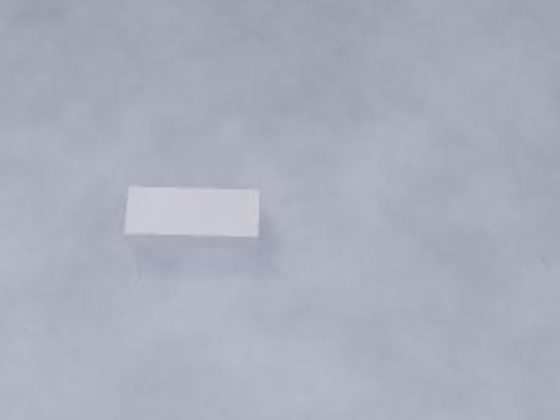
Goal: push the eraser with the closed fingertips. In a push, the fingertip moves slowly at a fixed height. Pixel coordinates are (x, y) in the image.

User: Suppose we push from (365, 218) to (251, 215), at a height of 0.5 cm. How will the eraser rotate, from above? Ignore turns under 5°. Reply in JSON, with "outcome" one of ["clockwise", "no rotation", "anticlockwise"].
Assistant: {"outcome": "no rotation"}

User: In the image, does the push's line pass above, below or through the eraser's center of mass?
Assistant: Through it

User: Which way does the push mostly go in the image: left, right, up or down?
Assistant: left
